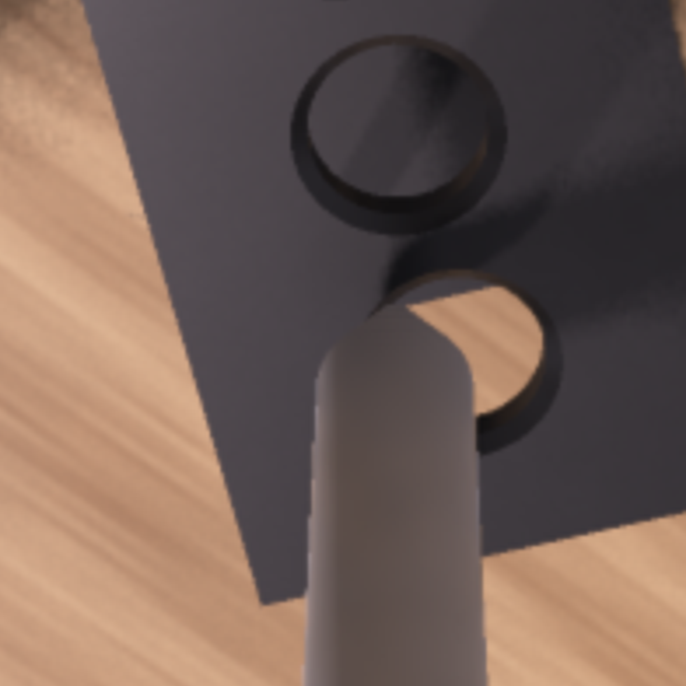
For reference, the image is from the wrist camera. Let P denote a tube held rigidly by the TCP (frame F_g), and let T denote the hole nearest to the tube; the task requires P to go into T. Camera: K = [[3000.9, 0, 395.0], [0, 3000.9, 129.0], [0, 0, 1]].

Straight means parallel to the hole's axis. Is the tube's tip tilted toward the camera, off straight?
Yes.
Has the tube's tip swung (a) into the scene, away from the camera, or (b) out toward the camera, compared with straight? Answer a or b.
b
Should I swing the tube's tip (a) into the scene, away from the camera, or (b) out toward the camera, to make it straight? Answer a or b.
a
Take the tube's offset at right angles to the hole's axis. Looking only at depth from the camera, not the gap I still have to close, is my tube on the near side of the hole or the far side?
It's on the near side.
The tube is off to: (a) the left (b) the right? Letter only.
a
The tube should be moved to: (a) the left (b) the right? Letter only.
b
